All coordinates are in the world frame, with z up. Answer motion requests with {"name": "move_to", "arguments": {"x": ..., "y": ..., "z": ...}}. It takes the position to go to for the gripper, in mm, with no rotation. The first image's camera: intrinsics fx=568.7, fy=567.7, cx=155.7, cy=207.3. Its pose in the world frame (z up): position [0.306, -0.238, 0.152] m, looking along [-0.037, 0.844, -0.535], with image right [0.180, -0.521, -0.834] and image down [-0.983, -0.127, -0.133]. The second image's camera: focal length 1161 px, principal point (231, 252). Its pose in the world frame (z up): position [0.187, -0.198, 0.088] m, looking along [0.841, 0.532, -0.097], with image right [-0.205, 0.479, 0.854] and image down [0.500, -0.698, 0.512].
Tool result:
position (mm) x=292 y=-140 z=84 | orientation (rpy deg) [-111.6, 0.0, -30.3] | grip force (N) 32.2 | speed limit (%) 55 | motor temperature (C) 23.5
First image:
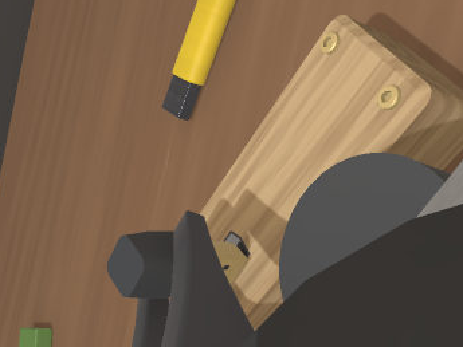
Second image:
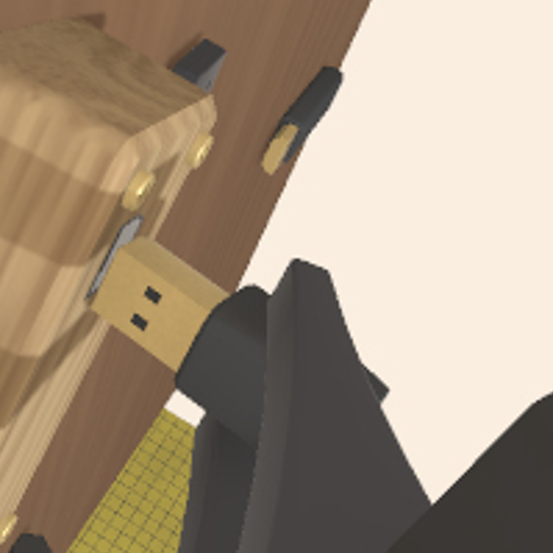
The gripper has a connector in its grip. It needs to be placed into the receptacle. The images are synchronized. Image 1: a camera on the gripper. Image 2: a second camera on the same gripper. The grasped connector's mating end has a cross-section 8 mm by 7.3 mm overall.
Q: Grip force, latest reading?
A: 32.2 N
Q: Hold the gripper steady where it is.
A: {"name": "move_to", "arguments": {"x": 292, "y": -140, "z": 84}}
